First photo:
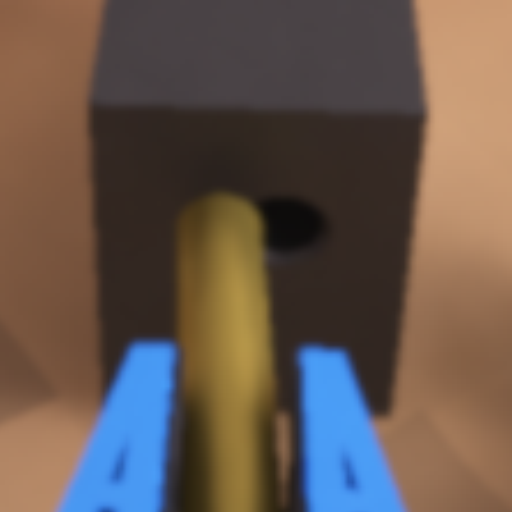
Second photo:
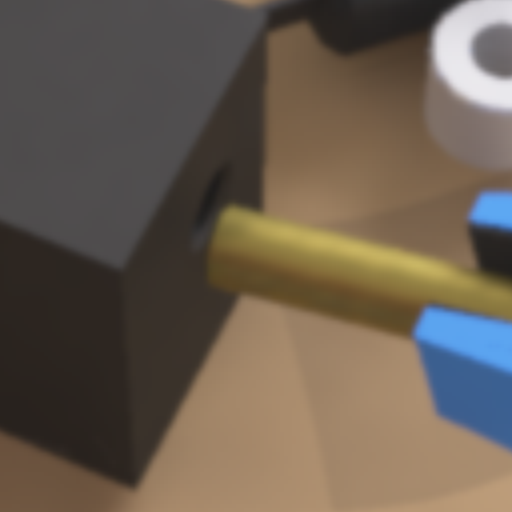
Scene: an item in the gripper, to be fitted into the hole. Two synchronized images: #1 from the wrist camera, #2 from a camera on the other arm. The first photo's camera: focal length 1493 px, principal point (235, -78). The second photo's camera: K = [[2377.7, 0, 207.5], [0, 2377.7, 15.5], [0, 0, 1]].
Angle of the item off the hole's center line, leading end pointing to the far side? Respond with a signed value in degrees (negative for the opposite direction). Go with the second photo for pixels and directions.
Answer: 5
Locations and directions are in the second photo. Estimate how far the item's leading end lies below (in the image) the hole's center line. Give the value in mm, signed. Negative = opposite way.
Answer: 4.5
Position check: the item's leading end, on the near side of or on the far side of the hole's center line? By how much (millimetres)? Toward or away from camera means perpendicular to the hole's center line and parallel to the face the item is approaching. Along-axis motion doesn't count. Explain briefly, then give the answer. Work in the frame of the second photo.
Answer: The second photo: leading end at (219, 245), hole at (212, 205)
The first photo: leading end at (218, 225), hole at (282, 231)
Let g be the gap along the axis, d the offset away from the second photo's camera, and s the offset downward in the second photo
s ≈ 4.5 mm
In the second photo it looks 2.8 mm out along the axis: 0.97 g + 0.23 d = 2.8
In the first photo it looks -8.3 mm across the axis (right is positive): 0.46 d - 0.89 s = -8.3
Solving: g = 5.1 mm, d = -9.3 mm
Final answer: near side, 9.3 mm
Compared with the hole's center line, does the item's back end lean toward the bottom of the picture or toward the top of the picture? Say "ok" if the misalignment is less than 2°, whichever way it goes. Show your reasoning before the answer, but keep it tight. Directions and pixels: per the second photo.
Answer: Leading end at (219, 245)
20 mm back along its center line: (365, 284)
If it were straight, that would be at (361, 302)
The difference has a component of 18.6 px toward the top of the picture
At about 7.91 px/mm, that's 18.6 / 7.91 = 2.4 mm
Its back end leans asin(2.4 / 20) = 7° that way, so its leading end points toward the bottom of the picture
Final answer: up
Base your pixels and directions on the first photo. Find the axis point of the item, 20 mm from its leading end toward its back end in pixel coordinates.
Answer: (223, 334)
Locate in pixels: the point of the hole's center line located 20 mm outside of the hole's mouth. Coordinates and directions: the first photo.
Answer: (283, 350)
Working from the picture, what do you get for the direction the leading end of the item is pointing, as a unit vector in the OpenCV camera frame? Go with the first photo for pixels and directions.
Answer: [-0.04, -0.46, 0.89]
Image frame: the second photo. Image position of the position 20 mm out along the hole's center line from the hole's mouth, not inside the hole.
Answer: (349, 260)
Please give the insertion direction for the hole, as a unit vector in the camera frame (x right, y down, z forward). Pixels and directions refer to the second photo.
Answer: [-0.90, -0.34, 0.26]
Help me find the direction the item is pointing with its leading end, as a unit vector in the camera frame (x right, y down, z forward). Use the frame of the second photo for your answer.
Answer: [-0.92, -0.21, 0.33]
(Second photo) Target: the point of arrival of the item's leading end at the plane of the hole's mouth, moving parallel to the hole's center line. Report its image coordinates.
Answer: (183, 231)
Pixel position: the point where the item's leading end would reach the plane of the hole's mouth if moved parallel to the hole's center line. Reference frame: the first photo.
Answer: (219, 197)
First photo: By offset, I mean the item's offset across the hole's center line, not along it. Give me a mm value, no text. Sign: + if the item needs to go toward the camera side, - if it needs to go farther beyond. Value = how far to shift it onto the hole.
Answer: -6.1
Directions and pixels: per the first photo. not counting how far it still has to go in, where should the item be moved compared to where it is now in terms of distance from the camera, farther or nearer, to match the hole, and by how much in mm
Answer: farther, 6.1 mm
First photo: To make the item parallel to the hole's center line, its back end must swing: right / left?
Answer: left
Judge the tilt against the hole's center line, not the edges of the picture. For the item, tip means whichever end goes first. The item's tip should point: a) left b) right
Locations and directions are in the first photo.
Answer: b
